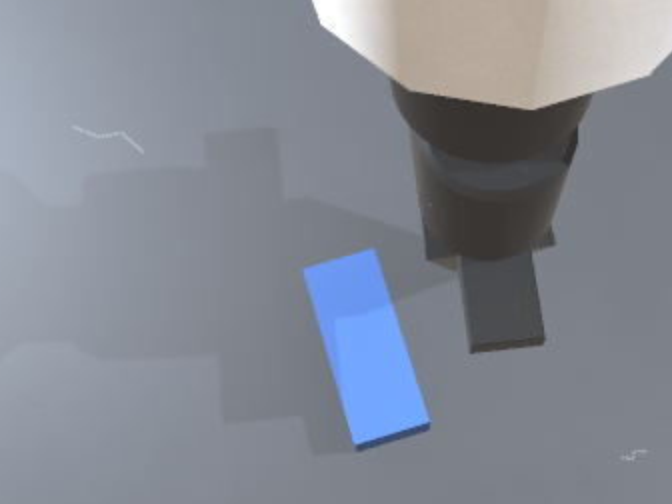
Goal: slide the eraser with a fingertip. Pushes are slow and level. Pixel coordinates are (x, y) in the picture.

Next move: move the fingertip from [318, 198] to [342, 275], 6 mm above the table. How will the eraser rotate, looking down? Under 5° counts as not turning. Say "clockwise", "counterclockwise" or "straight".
straight
